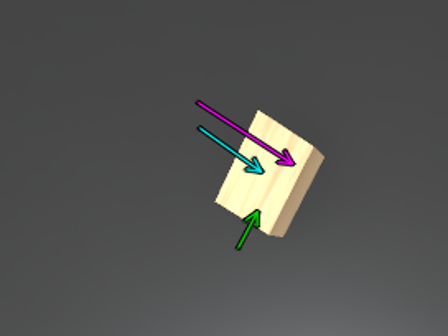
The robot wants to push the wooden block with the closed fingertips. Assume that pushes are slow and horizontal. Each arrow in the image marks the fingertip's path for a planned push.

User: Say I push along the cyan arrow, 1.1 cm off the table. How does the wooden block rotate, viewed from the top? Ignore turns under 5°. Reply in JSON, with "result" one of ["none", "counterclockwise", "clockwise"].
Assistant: {"result": "none"}
